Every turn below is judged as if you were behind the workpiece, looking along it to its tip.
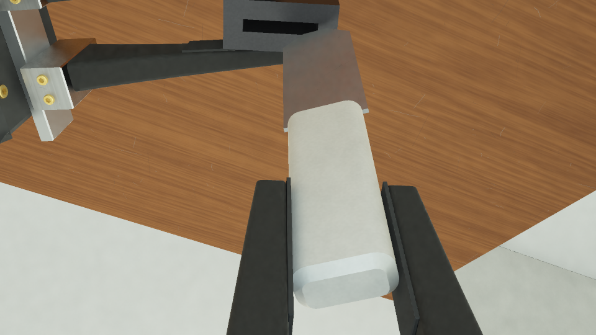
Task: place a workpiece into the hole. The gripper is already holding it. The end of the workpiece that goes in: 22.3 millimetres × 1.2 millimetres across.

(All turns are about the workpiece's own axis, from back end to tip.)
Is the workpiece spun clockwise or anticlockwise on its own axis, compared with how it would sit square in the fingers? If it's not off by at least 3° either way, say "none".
anticlockwise
